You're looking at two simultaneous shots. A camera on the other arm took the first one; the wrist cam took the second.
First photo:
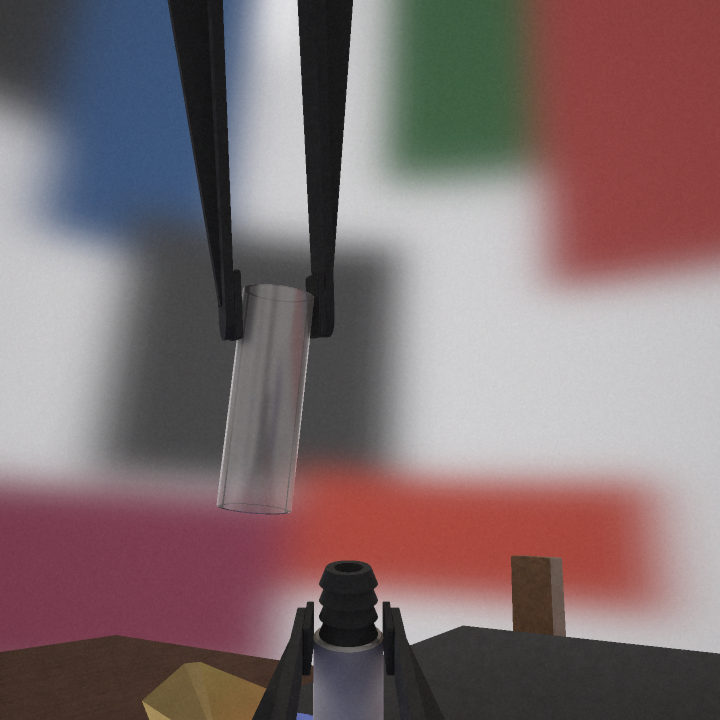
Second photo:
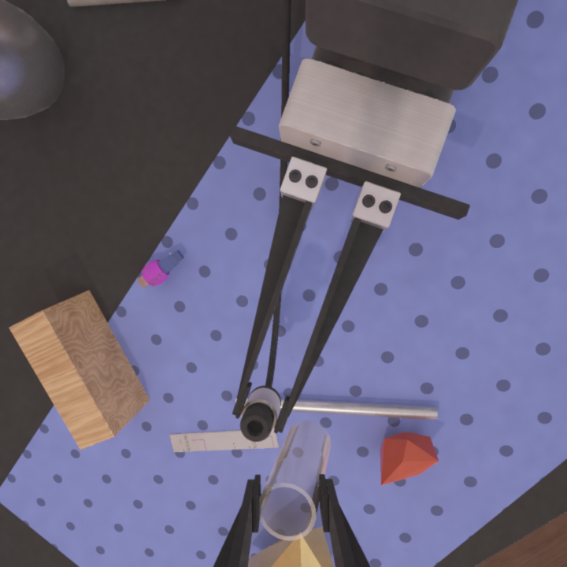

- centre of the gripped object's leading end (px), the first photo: [254, 508]
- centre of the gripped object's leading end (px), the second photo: [308, 441]
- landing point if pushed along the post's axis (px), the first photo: [253, 578]
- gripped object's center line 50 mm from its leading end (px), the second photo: [287, 507]
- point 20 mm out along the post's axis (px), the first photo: [348, 486]
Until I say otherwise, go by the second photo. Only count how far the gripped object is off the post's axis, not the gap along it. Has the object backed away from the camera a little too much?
No
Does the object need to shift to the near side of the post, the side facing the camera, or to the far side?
far
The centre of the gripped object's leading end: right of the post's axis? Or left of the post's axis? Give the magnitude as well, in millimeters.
right, 23 mm
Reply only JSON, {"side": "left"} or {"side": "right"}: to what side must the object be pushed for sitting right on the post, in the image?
{"side": "left"}
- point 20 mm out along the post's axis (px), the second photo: [249, 443]
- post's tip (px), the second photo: [255, 428]
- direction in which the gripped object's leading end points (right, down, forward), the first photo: [-0.10, 0.99, -0.13]
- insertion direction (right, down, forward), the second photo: [0.07, 0.00, 1.00]
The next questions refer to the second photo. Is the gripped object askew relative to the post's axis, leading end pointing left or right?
right
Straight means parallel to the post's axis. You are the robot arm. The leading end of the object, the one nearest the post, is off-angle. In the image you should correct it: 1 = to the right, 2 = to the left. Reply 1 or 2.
2
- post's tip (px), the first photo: [348, 567]
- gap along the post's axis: 16 mm
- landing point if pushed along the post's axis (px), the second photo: [308, 428]
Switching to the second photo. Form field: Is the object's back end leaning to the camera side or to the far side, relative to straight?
The back end leans 5° to the far side.
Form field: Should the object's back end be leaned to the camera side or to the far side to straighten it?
The back end should be leaned 5° to the camera side.
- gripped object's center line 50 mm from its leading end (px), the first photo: [277, 302]
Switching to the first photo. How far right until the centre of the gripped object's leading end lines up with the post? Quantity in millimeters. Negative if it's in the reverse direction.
23
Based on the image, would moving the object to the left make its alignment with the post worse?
Yes
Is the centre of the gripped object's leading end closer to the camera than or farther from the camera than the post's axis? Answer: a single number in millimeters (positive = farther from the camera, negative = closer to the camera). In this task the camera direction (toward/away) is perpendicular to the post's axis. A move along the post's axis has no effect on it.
-7
